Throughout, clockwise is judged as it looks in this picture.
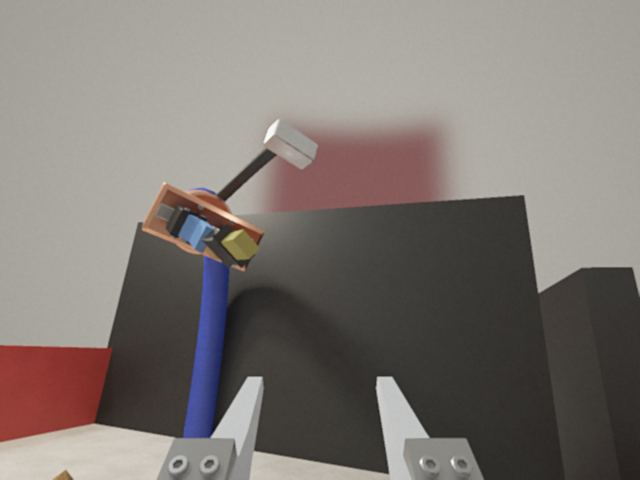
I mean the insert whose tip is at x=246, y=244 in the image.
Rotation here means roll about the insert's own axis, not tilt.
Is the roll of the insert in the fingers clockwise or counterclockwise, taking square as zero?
clockwise

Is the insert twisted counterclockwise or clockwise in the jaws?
clockwise
